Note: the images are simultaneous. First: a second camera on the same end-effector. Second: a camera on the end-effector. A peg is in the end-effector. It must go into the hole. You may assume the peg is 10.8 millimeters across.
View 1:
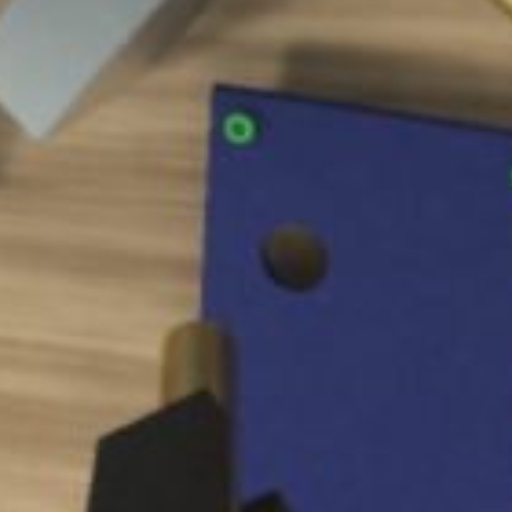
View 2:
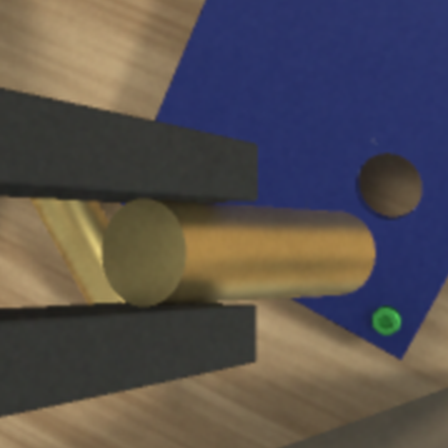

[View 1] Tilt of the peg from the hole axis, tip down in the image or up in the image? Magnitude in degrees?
Up, 7°

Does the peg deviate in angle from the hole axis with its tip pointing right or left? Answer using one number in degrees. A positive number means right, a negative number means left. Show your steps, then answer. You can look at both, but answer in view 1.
Tip at (199, 354)
10 mm back along its center line: (198, 393)
If it were straight, that would be at (172, 383)
The difference has a component of 23.6 px right
At about 7.14 px/mm, that's 23.6 / 7.14 = 3.3 mm
Its rear end leans asin(3.3 / 10) = 19° that way, so its tip points left
Answer: -19

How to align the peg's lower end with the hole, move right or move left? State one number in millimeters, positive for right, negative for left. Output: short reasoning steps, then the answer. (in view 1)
Tip at (199, 354), hole at (294, 258)
Gap along the axis ≈ 39.6 mm
Pushed straight in, it lands at (287, 257)
Its miss has a component of 7.2 px left
Scale that way ≈ 6.08 px/mm
Offset = 7.2 / 6.08 = 1.2 mm
Answer: +1.2
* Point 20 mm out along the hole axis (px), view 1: (253, 304)
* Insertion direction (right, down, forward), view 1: [0.28, -0.38, 0.88]
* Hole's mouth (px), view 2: (388, 186)
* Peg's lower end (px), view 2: (337, 253)
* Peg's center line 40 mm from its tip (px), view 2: (148, 252)
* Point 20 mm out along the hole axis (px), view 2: (362, 214)
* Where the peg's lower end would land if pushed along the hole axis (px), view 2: (394, 190)

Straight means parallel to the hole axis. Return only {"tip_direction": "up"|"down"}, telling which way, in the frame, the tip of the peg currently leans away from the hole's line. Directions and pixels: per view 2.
{"tip_direction": "down"}

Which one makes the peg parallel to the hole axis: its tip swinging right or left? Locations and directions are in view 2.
Left

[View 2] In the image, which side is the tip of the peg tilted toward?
Right
